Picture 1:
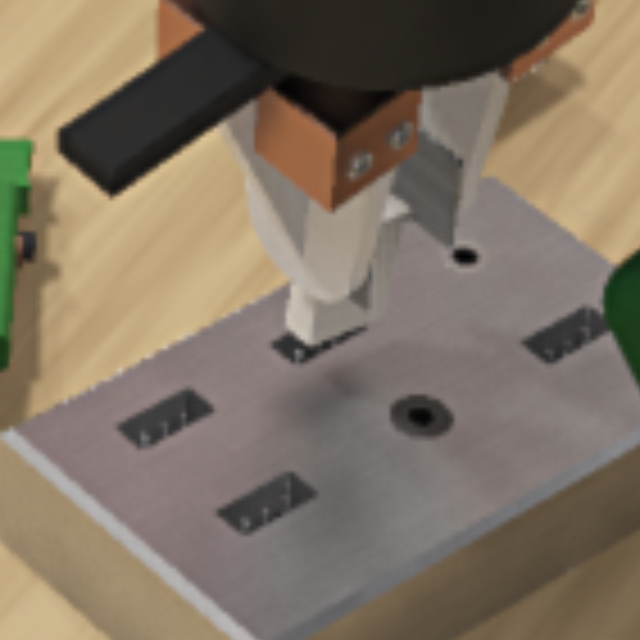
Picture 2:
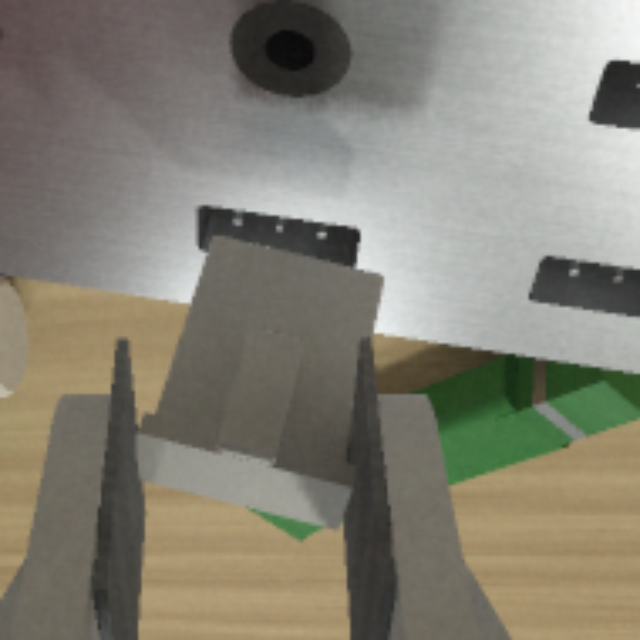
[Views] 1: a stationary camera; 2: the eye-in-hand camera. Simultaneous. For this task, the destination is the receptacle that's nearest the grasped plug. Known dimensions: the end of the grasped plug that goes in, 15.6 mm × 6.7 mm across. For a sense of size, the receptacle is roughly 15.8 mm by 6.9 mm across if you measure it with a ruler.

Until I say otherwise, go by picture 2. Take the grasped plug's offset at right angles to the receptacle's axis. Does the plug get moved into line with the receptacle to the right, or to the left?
left

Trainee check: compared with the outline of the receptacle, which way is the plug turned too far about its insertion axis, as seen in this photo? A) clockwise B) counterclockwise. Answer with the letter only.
A

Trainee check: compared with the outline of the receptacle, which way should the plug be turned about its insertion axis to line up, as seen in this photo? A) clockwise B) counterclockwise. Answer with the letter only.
B

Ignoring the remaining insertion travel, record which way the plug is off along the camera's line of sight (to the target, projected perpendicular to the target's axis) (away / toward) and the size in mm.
Toward, 6 mm

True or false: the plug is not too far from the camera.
True

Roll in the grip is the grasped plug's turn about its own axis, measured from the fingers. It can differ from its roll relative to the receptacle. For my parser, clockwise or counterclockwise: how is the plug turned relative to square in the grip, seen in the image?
clockwise

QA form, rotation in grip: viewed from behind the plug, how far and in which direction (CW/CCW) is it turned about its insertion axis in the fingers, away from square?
6° CW

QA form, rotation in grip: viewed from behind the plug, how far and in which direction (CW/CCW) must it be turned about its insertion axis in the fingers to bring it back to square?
6° CCW

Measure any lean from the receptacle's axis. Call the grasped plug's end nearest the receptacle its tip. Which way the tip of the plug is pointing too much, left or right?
It points too much to the right.

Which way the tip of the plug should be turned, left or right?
It should be turned to the left.
